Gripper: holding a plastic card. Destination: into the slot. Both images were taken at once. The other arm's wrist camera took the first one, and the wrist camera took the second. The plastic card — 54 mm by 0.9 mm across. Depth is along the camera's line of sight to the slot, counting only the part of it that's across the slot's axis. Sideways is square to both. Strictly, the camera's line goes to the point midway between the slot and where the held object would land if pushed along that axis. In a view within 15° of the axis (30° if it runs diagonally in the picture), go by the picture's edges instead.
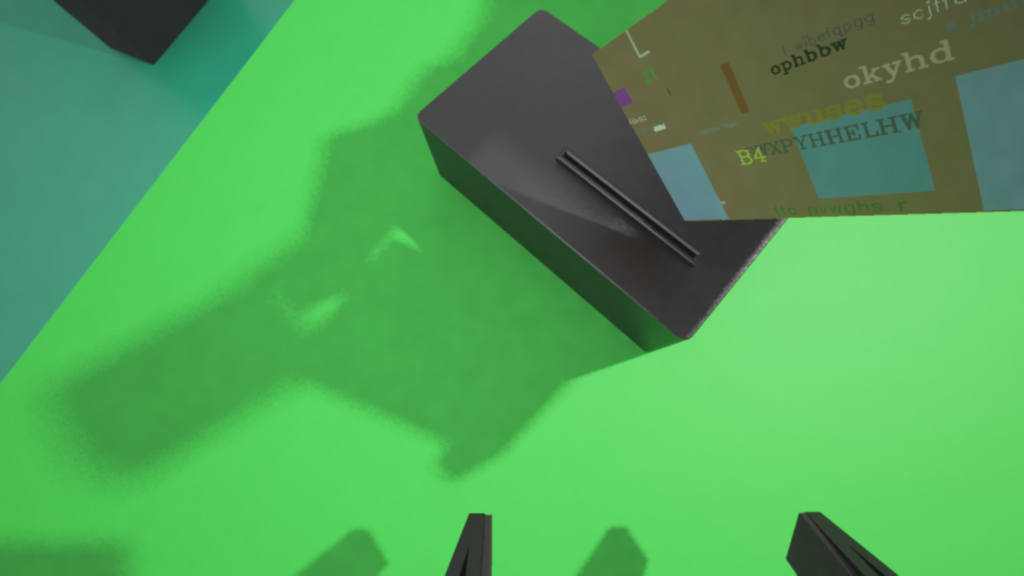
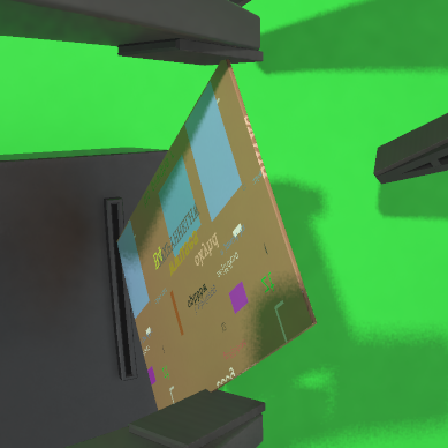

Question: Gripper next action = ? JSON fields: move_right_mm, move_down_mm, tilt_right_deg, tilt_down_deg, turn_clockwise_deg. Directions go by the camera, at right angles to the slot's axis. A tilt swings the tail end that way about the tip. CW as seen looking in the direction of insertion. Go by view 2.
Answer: {"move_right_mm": 3.7, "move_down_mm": -5.1, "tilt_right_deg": 2, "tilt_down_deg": 33, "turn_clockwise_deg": -3}
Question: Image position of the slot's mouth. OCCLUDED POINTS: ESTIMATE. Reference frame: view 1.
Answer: (628, 202)
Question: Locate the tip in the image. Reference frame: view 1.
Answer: (643, 144)
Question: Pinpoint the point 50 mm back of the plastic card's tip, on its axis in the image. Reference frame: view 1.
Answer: (849, 84)
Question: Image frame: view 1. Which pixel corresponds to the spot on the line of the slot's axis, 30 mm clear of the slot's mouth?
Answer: (656, 148)
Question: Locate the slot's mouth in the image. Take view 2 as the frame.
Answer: (121, 292)
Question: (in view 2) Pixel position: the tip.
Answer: (138, 329)
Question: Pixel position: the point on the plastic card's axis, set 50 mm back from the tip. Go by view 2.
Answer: (197, 259)
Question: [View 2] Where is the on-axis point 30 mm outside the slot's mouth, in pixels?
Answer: (160, 316)
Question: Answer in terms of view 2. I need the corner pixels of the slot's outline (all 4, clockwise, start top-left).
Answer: (112, 206), (118, 206), (132, 372), (127, 373)
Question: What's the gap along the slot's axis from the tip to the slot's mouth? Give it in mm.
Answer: 23 mm
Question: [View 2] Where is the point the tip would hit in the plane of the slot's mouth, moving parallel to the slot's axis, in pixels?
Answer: (111, 309)
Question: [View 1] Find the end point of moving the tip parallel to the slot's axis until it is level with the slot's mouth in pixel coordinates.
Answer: (623, 185)
